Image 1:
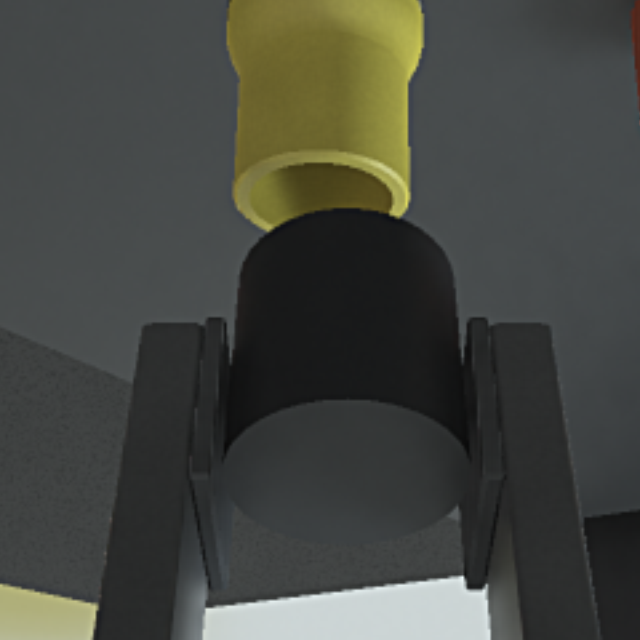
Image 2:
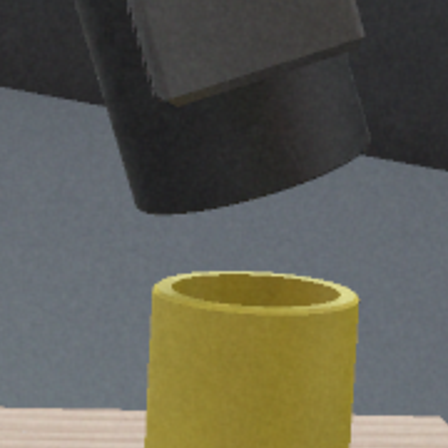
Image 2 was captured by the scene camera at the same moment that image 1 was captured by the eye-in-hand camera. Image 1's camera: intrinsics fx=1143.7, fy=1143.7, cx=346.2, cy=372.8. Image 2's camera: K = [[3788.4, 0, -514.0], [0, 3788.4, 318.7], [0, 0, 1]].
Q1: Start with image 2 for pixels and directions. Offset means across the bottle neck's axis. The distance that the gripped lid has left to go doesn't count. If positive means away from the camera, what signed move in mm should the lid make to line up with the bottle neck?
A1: -3 mm
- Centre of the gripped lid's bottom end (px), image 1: (346, 288)
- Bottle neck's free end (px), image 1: (321, 201)
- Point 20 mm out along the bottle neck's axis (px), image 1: (318, 339)
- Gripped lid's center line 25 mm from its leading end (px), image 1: (346, 444)
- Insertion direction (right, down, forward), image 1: [0.01, -0.93, 0.37]
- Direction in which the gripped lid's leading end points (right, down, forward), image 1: [0.00, -0.76, 0.65]
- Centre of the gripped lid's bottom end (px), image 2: (252, 174)
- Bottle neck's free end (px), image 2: (255, 290)
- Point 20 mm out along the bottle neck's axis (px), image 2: (265, 118)
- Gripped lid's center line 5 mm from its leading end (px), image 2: (240, 133)
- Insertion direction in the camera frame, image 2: [-0.01, 0.98, 0.21]
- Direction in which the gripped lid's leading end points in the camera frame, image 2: [0.31, 0.93, 0.18]
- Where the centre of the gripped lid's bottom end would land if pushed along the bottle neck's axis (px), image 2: (246, 284)
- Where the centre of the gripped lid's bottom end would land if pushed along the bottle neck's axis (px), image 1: (347, 200)
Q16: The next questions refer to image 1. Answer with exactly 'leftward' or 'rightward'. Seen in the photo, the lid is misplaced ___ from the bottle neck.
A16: rightward
